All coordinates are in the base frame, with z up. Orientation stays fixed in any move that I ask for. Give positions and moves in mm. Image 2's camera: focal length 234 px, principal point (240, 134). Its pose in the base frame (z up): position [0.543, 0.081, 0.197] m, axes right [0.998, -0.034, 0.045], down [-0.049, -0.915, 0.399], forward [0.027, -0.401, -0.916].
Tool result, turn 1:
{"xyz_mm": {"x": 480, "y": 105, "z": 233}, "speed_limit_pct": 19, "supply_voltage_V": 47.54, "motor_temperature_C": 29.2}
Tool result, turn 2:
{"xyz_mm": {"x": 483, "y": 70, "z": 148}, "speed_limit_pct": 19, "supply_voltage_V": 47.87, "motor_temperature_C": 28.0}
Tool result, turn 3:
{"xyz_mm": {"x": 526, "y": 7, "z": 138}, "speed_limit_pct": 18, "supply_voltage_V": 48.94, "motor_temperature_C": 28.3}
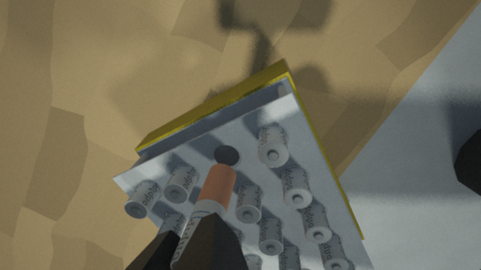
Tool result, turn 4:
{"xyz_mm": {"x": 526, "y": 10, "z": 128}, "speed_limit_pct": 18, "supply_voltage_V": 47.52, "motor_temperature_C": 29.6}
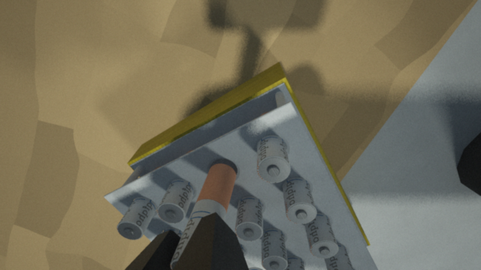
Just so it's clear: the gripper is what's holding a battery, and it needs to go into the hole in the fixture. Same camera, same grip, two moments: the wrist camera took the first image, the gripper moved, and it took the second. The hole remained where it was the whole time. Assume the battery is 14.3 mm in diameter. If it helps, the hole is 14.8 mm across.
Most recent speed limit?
18%

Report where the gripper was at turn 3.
{"x": 526, "y": 7, "z": 138}

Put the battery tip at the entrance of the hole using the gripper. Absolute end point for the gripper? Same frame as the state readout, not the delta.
{"x": 526, "y": 10, "z": 126}
